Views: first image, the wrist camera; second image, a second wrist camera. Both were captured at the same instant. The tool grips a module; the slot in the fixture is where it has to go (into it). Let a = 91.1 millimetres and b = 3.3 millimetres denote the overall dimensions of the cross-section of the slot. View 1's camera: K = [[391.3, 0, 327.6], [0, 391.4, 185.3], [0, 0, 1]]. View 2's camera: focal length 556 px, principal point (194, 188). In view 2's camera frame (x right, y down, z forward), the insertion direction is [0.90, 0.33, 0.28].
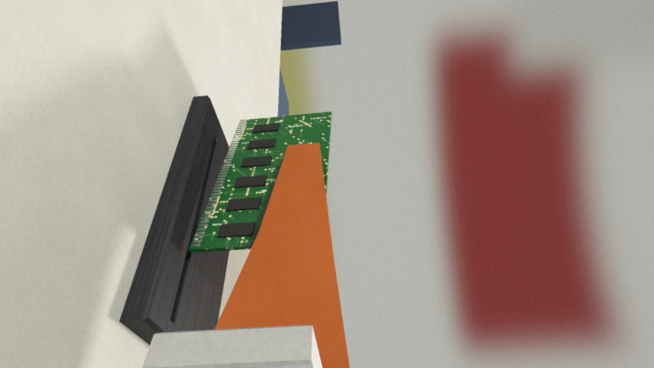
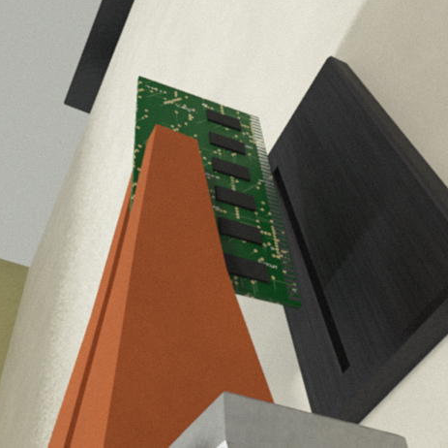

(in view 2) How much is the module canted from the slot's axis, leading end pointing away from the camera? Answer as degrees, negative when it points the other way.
1
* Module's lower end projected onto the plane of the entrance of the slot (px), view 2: (288, 201)
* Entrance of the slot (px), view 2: (301, 246)
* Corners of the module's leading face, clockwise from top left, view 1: (239, 122), (239, 124), (191, 247), (190, 245)
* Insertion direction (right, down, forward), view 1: [-1.00, 0.08, 0.05]
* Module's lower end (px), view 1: (219, 174)
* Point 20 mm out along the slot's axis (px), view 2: (243, 225)
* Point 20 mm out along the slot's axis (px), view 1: (245, 209)
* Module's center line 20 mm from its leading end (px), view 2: (221, 179)
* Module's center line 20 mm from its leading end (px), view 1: (262, 170)
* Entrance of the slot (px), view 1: (198, 213)
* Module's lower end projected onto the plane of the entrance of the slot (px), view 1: (208, 174)
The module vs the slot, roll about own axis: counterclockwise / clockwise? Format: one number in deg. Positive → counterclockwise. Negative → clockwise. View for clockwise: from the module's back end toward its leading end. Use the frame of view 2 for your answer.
-8
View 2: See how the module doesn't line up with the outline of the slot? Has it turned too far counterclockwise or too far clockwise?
clockwise
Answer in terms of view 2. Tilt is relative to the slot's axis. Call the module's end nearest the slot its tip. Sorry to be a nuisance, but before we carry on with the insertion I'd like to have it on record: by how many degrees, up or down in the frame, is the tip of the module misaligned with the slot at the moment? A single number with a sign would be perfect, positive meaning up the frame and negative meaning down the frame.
+3°
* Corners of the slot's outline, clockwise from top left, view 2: (276, 165), (347, 362), (340, 371), (272, 172)
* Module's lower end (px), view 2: (275, 196)
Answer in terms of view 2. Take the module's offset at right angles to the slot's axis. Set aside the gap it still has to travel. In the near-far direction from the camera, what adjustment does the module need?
Move it nearer the camera.
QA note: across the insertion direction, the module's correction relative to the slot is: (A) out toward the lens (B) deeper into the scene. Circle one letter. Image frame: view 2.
A
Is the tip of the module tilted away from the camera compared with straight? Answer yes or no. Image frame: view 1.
yes
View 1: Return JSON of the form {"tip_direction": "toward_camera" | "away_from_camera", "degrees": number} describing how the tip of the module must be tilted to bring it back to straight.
{"tip_direction": "toward_camera", "degrees": 4}
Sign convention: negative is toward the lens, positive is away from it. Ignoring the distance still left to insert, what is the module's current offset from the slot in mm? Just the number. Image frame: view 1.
15.7
